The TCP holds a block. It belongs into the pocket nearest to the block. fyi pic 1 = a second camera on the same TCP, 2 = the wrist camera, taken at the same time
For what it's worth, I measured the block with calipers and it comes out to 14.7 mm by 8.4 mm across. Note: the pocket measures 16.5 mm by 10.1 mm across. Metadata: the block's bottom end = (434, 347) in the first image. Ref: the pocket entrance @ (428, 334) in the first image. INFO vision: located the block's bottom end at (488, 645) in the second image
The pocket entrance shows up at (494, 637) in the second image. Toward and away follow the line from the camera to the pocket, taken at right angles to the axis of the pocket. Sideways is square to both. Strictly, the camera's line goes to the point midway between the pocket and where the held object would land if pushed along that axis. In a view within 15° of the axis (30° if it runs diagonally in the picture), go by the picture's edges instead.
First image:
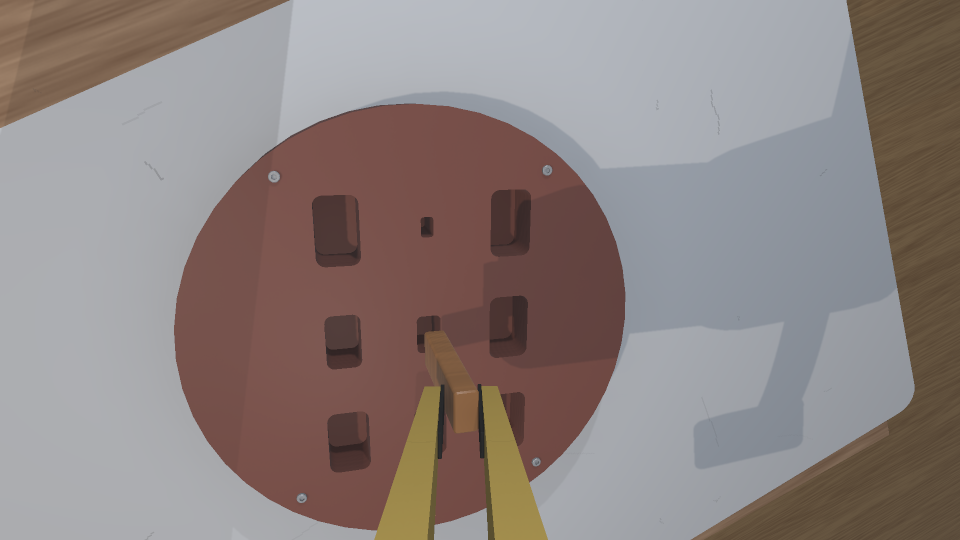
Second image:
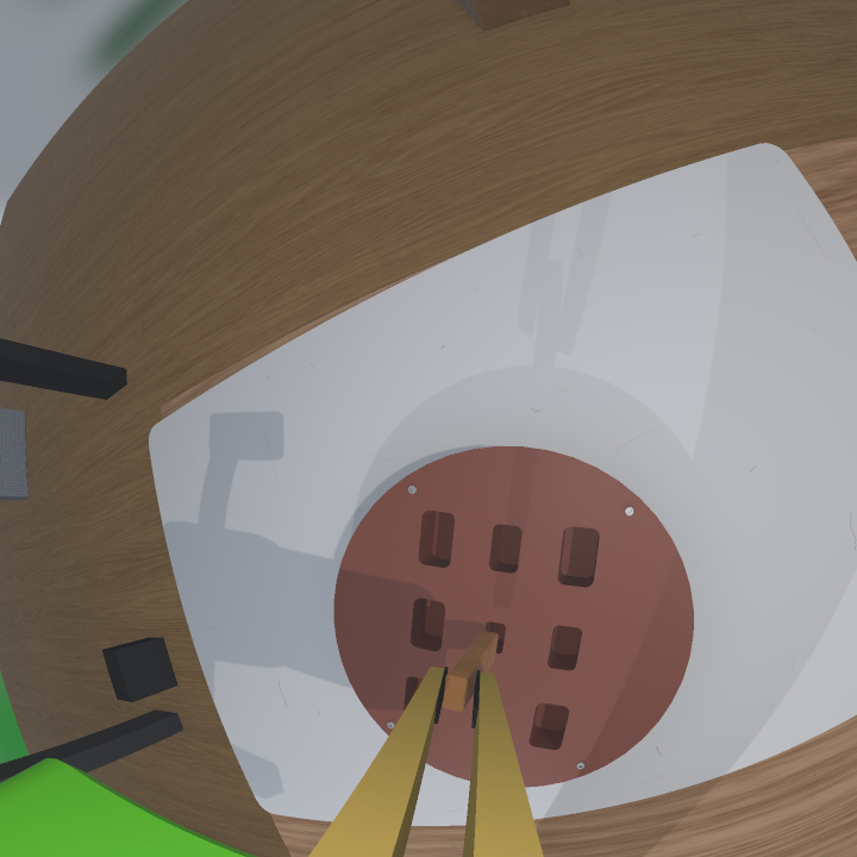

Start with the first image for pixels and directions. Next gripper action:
It's lined up and straight, so guide it straight in.
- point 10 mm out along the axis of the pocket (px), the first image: (433, 343)
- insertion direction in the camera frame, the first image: [-0.26, -0.26, 0.93]
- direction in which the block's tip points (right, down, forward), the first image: [-0.26, -0.26, 0.93]
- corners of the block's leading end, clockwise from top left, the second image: (482, 631), (497, 633), (494, 659), (479, 657)
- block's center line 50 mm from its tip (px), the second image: (457, 690)
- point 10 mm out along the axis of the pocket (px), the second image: (489, 644)
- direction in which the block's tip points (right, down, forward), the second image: [0.35, 0.10, 0.93]
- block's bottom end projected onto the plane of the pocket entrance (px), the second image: (494, 636)
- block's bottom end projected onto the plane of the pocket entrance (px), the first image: (429, 335)
